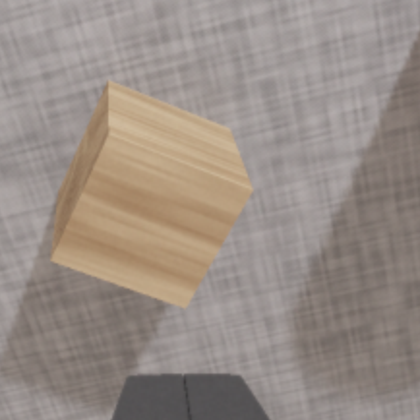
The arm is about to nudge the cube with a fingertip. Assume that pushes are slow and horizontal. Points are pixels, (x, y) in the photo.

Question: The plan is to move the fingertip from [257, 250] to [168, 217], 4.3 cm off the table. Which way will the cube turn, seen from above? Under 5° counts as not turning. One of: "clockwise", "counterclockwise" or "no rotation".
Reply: no rotation
